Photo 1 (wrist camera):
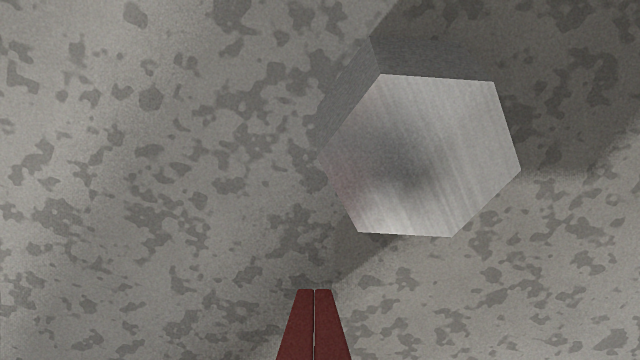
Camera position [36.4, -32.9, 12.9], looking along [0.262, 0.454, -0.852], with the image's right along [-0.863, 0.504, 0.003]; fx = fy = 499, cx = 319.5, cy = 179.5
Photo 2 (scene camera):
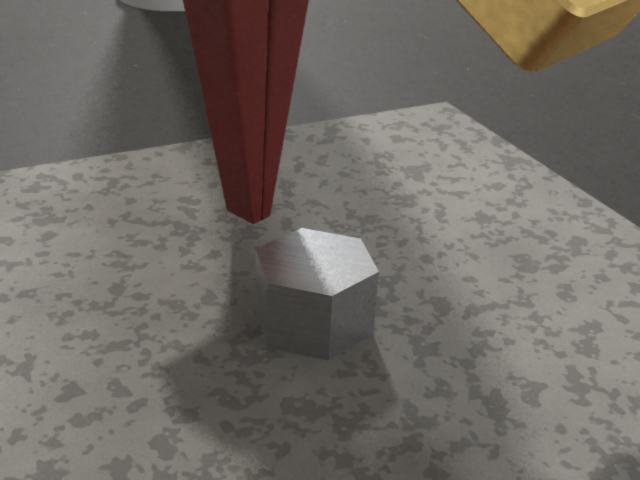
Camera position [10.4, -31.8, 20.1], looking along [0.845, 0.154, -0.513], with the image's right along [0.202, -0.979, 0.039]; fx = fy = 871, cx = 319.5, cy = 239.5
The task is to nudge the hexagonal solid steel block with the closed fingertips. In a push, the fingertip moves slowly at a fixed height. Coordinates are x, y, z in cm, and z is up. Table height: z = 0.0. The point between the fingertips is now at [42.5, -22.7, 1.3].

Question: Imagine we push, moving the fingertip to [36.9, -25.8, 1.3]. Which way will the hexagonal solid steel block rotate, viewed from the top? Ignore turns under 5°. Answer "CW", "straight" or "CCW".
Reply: CCW
